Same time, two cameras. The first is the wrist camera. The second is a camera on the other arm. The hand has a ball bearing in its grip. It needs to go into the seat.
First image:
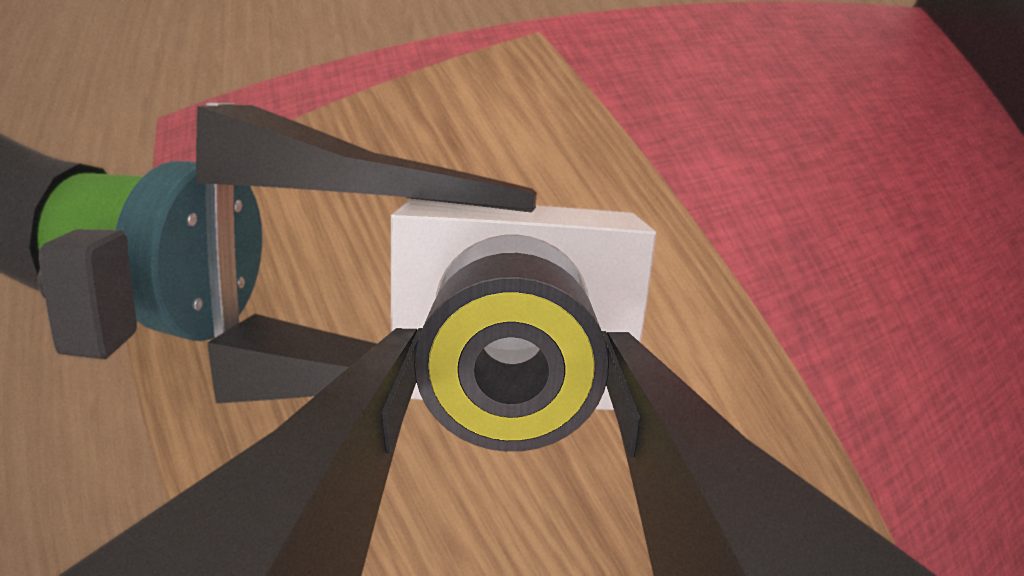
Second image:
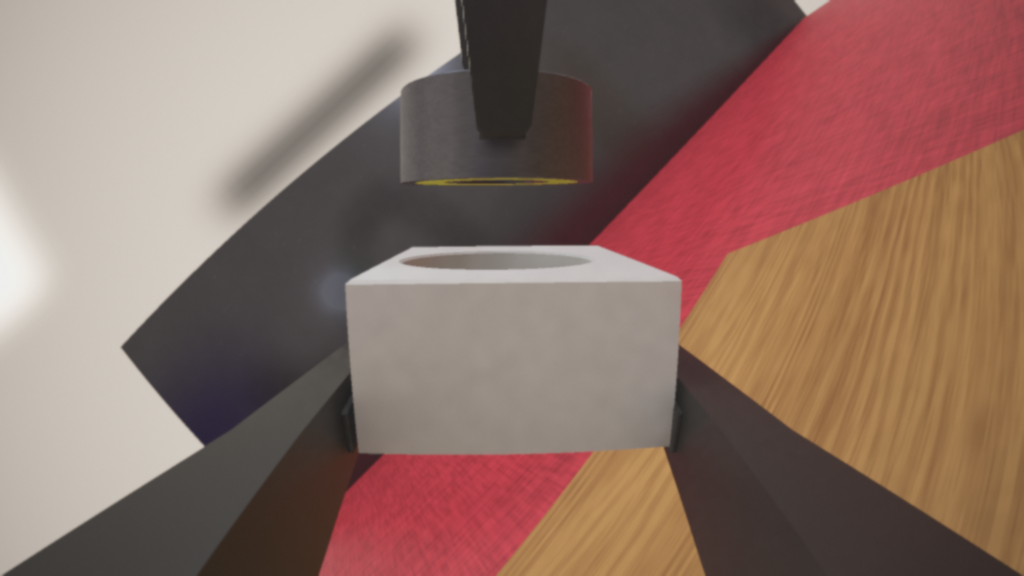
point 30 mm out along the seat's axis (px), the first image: [512, 353]
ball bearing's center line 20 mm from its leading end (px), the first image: [511, 368]
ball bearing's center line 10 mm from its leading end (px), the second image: [496, 139]
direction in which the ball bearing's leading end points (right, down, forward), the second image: [0.01, 0.99, 0.15]
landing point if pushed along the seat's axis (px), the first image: [512, 311]
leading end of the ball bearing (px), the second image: [496, 182]
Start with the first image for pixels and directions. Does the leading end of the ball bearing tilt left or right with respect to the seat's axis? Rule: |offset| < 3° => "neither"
neither
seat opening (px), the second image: [496, 258]
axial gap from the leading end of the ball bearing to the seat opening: 18.1 mm
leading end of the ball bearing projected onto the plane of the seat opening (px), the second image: [497, 258]
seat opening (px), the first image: [512, 311]
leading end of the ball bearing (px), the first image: [512, 334]
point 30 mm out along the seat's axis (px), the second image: [495, 132]
